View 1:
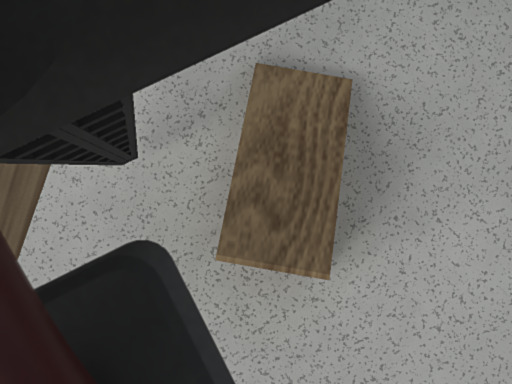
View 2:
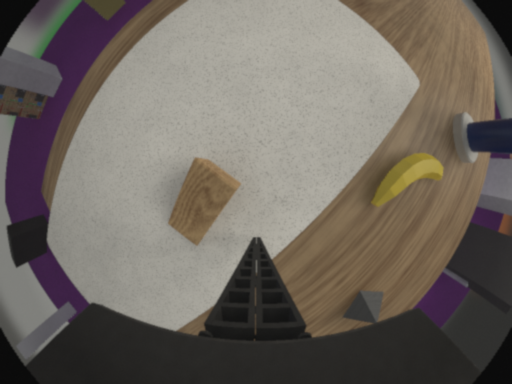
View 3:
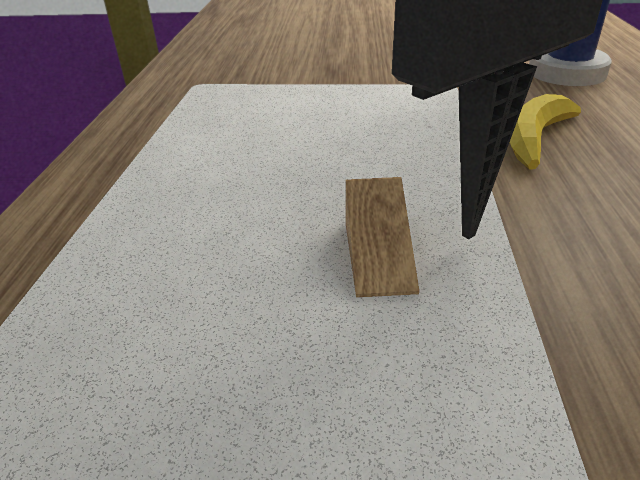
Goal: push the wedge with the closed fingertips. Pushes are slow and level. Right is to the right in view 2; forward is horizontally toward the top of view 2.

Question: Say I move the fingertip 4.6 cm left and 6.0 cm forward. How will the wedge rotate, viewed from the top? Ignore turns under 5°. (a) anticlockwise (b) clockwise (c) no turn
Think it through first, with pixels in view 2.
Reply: The push goes from (256, 239) to (206, 176).
In view 2, it goes mostly up.
The center of mass is at (204, 197).
The push's line passes right of the center of mass.
Pushing up, right of the center of mass, turns it counterclockwise.
Answer: a

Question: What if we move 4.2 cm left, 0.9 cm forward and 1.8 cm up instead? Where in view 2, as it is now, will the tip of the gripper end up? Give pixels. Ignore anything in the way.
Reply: (207, 236)
